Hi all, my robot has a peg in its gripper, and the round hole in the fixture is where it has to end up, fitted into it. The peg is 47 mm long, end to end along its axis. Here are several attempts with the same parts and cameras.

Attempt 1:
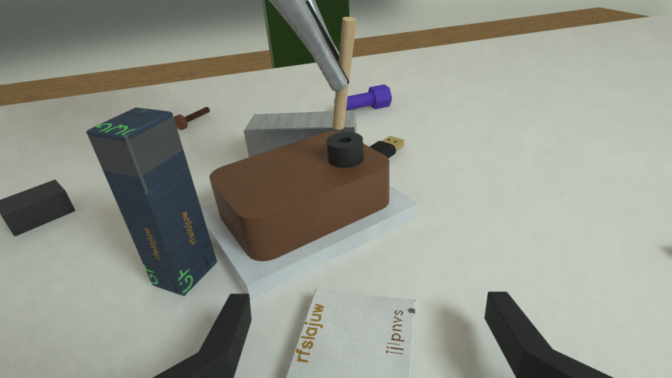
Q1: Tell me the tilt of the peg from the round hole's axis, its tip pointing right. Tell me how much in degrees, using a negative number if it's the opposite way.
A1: -9
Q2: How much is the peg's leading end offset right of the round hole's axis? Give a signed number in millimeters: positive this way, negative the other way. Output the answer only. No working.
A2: -2.6
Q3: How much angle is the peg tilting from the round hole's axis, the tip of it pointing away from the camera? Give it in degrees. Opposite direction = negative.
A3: 8

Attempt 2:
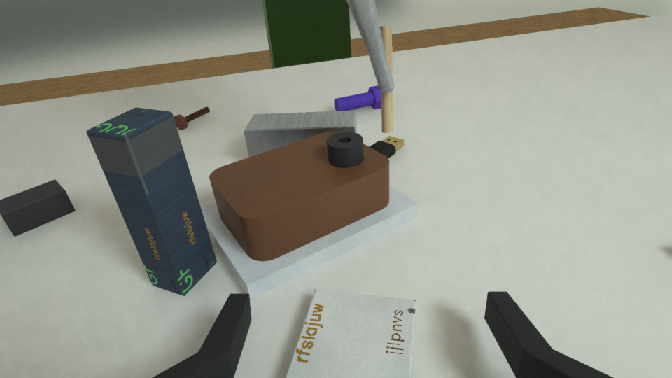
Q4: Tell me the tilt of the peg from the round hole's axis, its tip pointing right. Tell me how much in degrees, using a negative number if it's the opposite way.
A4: 0
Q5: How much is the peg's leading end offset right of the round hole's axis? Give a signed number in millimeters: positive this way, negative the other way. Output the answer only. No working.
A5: 20.5
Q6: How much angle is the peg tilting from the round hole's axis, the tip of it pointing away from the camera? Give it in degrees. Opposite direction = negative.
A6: -14

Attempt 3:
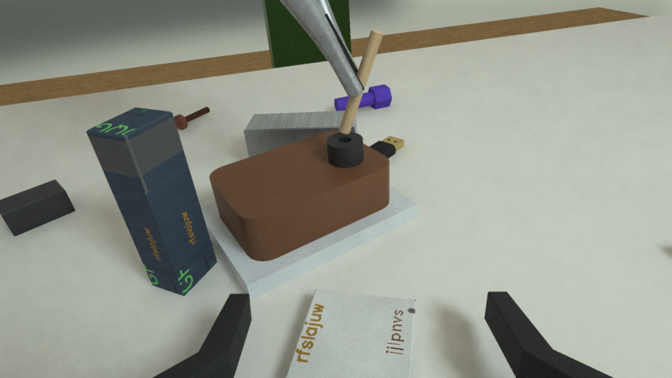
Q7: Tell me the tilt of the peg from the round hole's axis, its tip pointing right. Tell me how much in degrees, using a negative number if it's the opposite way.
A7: -20
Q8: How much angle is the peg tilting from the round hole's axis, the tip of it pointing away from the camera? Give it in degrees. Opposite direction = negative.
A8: 1

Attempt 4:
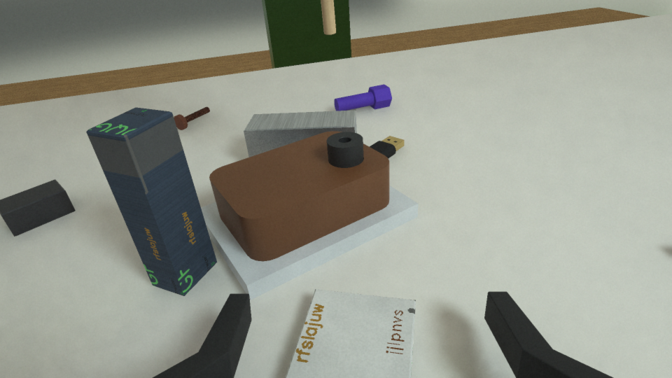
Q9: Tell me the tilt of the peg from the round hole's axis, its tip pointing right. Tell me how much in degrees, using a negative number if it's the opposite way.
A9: 1
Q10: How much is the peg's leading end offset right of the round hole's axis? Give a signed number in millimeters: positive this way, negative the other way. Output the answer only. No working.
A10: -3.2
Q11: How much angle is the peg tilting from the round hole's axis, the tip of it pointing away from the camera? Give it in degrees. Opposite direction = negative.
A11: 6

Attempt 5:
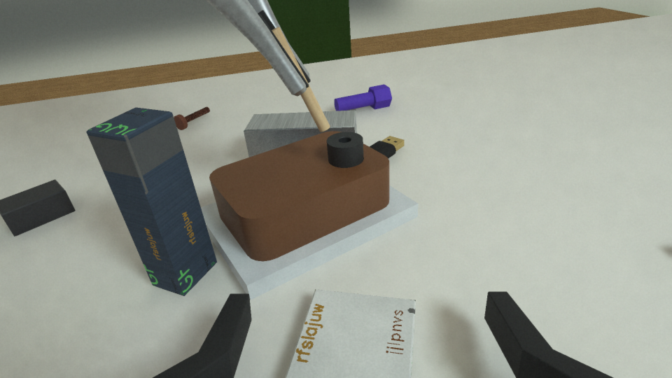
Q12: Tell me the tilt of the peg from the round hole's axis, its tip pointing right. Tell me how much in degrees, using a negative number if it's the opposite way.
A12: 21
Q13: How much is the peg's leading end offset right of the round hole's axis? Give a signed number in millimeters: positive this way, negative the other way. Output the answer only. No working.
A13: -8.8
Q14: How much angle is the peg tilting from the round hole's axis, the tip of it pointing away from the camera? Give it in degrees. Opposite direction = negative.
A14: -2
